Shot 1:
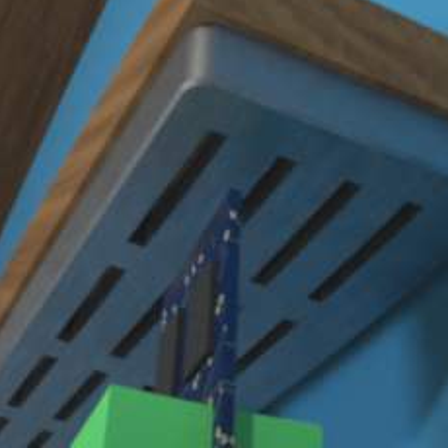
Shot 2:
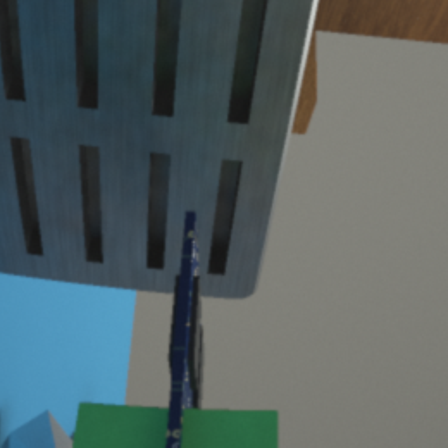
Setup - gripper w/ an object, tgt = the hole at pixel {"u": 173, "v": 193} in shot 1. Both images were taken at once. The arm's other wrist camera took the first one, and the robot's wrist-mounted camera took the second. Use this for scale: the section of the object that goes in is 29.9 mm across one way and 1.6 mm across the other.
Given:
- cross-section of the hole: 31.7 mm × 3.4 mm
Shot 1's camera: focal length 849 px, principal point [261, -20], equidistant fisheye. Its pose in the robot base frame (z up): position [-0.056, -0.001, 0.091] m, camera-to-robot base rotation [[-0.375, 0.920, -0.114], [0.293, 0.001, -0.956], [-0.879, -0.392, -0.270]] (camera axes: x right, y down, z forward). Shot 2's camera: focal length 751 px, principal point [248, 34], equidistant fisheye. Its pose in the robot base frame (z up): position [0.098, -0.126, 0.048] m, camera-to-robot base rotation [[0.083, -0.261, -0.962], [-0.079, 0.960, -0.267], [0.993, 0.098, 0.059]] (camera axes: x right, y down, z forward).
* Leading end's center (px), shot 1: [199, 246]
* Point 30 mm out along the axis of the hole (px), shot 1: [156, 360]
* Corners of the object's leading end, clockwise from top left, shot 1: [230, 186], [241, 189], [173, 296], [164, 294]
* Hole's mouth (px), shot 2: [223, 222]
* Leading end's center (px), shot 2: [194, 267]
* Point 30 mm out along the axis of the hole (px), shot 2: [217, 371]
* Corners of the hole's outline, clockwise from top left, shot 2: [221, 159], [242, 161], [224, 275], [207, 273]
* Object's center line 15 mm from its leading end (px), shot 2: [189, 343]
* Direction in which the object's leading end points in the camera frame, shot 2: [0.01, -0.58, 0.81]
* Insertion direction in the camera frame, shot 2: [0.01, -0.58, 0.81]
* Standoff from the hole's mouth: 9.6 mm
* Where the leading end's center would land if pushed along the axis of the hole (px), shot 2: [197, 224]
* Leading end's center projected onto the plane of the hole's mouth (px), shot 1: [203, 198]
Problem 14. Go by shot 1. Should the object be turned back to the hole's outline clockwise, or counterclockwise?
clockwise
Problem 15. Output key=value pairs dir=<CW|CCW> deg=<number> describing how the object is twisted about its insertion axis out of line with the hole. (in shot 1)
dir=CCW deg=6
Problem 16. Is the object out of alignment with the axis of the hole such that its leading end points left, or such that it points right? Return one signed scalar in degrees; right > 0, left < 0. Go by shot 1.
0
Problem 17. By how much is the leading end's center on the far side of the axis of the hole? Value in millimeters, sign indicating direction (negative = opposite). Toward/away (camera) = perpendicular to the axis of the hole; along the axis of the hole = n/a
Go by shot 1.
0.5
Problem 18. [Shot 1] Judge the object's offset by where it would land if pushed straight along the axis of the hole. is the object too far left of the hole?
no
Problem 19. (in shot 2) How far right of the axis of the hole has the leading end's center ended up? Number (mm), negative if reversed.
-4.5
